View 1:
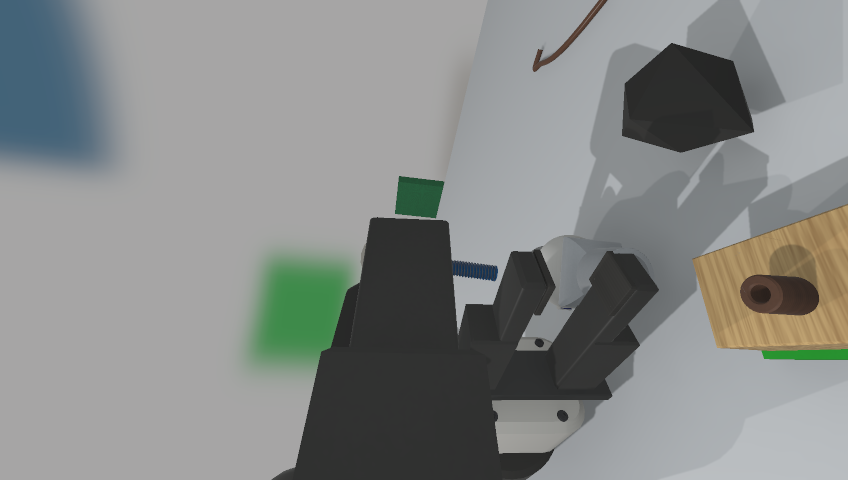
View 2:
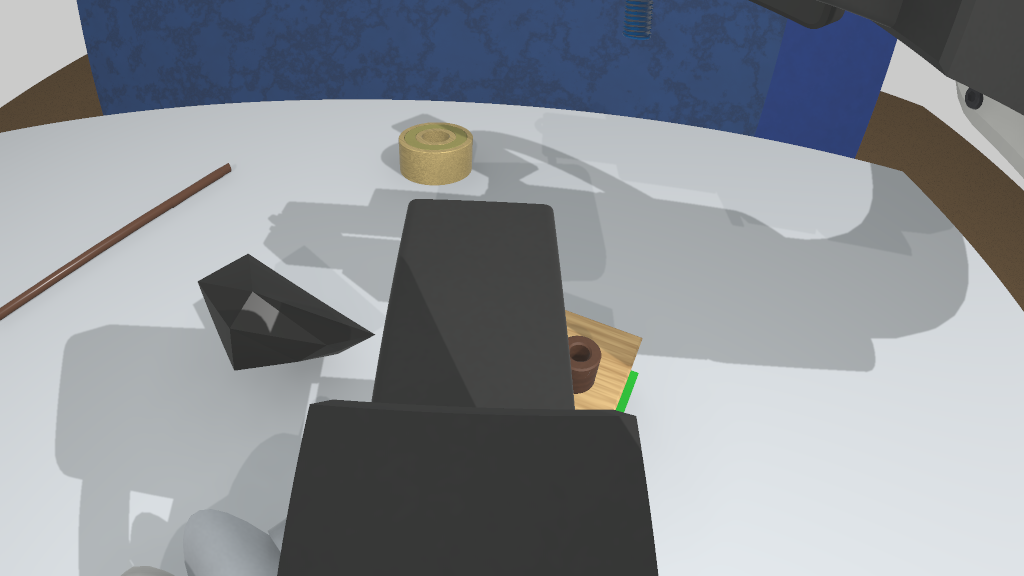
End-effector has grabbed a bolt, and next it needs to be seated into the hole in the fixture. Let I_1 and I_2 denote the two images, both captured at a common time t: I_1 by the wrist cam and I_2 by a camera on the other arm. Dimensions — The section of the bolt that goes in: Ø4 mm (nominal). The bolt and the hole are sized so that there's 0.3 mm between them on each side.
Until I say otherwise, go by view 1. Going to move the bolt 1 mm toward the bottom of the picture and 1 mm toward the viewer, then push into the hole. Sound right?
No. That move goes the wrong way. Tilt the bolt's tail end 4° toward the bottom of the picture, pivoting on its tip. Shift the bolt 1 mm toward the bottom of the picture and 1 mm away from the viewer. Then guide it straight in.
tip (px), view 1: (495, 273)
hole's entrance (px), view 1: (758, 293)
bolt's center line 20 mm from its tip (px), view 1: (413, 262)
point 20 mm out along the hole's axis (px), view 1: (681, 289)
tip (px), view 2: (636, 36)
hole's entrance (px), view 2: (579, 352)
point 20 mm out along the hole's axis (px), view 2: (594, 287)
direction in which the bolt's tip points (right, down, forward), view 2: [0.03, 0.72, 0.70]
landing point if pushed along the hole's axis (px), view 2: (578, 346)
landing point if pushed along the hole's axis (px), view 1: (763, 289)
